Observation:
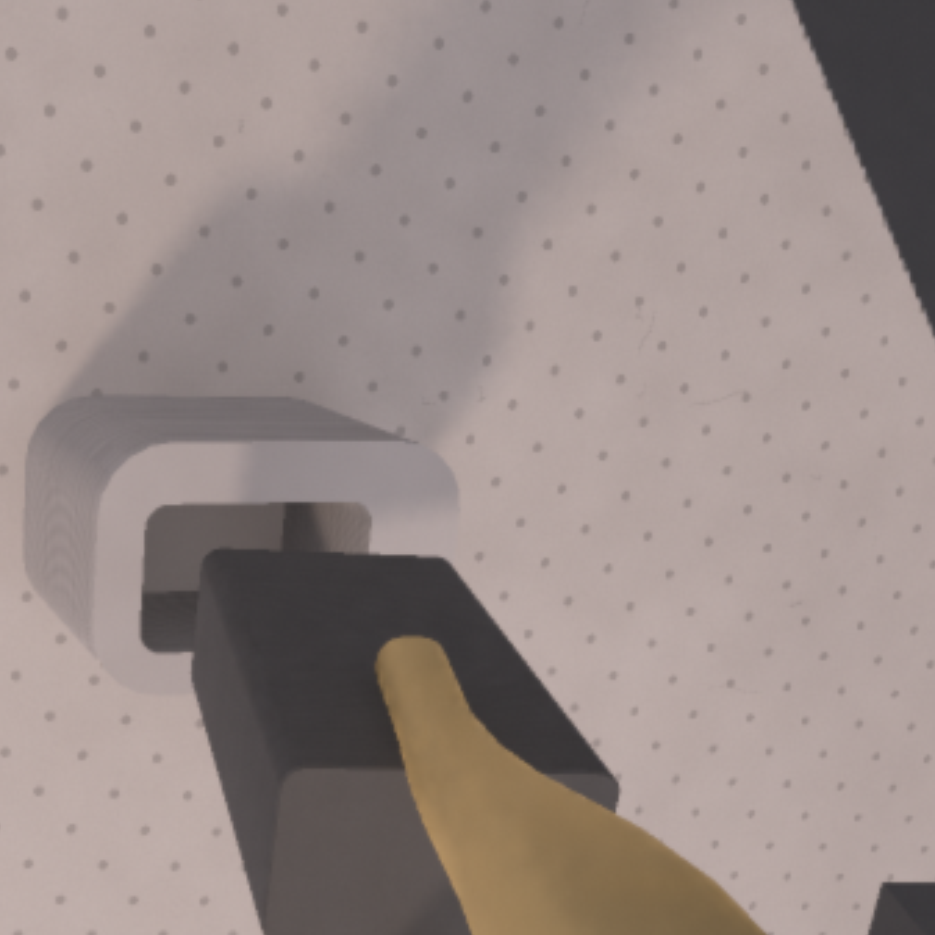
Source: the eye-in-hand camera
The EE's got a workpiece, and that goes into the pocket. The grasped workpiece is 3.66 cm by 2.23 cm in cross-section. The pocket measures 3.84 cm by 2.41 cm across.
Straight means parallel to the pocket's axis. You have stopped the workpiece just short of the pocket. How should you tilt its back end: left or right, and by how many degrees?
Right, 12°
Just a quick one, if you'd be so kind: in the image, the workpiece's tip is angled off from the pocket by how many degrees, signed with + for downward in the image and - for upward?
-6°
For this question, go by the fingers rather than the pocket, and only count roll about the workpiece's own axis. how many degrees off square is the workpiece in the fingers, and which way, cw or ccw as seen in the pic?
3° cw
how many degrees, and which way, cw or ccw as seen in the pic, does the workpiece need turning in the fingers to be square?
3° ccw
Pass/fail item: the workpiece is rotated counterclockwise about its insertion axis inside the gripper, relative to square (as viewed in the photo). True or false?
False
